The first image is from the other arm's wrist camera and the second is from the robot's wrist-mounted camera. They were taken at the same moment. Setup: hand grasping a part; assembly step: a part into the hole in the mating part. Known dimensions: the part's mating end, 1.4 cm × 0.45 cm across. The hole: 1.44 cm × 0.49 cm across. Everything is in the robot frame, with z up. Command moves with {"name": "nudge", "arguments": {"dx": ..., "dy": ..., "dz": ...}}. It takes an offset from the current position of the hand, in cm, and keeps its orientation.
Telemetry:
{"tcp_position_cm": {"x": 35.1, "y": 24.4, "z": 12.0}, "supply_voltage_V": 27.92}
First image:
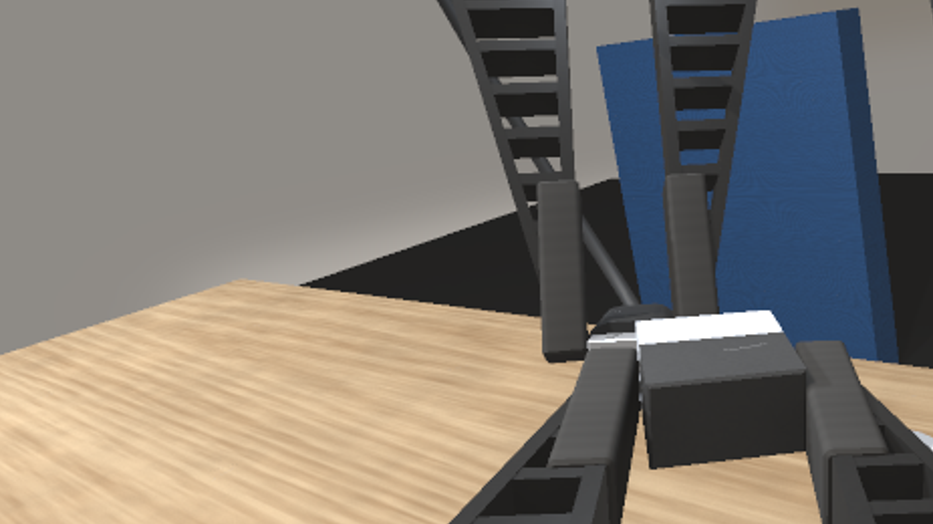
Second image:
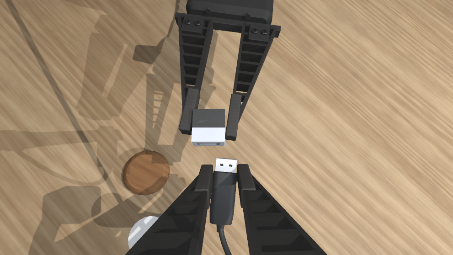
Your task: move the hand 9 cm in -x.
{"name": "nudge", "arguments": {"dx": -9.0, "dy": 0.0, "dz": 0.0}}
